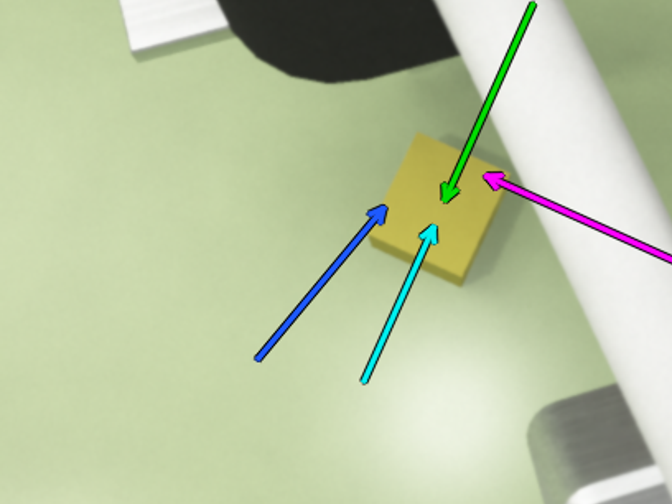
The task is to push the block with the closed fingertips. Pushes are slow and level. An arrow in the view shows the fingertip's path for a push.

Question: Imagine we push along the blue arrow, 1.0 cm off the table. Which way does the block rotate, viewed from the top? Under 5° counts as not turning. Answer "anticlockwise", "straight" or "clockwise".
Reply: clockwise
